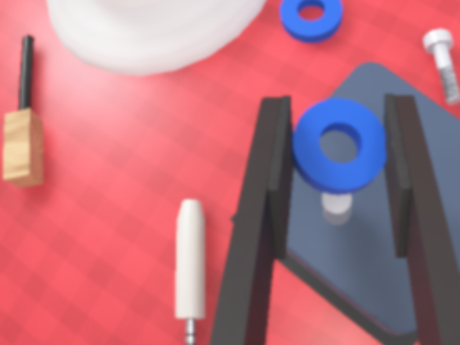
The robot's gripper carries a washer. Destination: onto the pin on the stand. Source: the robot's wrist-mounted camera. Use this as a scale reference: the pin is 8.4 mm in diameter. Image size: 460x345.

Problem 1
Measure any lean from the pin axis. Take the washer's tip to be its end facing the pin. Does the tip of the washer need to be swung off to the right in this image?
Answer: Yes.

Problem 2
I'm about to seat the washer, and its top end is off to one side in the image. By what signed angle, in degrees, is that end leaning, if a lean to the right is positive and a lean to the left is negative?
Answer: 11°

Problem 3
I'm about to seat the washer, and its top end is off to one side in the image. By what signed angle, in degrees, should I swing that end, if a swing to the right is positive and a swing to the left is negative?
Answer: -11°

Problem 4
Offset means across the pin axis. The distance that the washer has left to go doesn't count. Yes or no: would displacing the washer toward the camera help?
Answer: Yes
